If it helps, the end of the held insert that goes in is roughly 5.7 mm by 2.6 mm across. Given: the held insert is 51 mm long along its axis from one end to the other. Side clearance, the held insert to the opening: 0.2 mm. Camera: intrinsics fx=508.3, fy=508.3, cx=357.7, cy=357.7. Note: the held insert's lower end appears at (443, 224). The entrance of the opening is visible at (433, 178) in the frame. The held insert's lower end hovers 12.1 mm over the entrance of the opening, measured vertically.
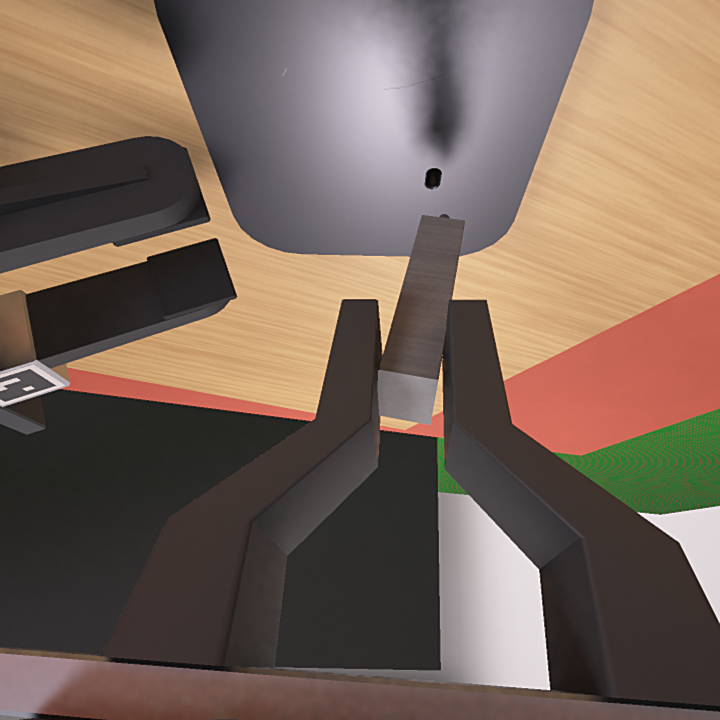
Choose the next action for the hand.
Swing the held insert's tail end 8 degrees to the right and 20 degrees away from the viewer, pivoting on its tip. Shift the held insert 2 mm to the left and 2 mm toward the viewer. Then guide it straight in.

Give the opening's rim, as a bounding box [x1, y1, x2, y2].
[425, 169, 440, 188]

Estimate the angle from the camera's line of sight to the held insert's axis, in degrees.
32

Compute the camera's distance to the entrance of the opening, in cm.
12.7 cm

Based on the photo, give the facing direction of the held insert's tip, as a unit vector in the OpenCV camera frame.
[0.23, -0.71, 0.67]

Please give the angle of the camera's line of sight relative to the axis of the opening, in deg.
46

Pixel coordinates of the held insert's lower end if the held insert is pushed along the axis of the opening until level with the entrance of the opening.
(442, 183)

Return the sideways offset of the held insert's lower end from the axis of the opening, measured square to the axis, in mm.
3
